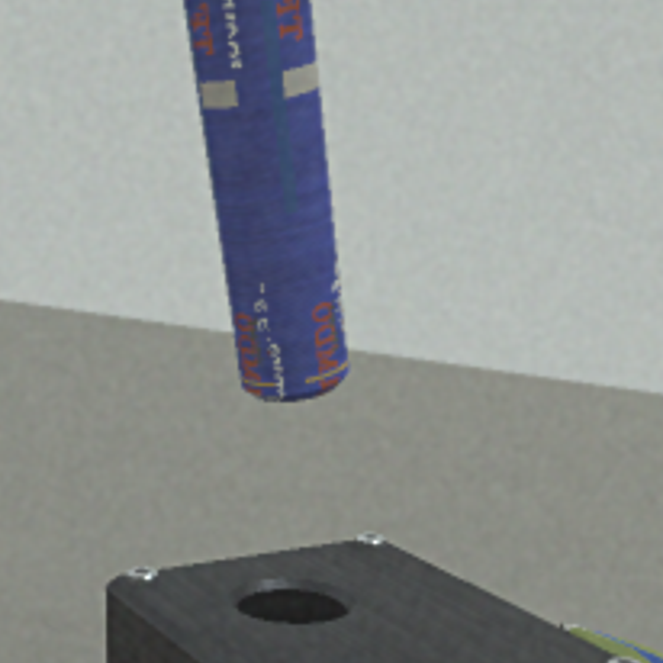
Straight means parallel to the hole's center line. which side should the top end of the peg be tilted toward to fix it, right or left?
right

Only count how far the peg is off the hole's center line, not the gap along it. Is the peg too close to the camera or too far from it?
Too far

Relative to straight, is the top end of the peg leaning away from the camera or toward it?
It leans 7 degrees toward the camera.

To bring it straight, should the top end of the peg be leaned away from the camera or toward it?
Lean it 7 degrees away from the camera.

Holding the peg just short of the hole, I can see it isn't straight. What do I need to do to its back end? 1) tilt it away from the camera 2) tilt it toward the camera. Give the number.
1

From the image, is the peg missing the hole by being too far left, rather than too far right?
Yes

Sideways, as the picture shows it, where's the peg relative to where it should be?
Too far left
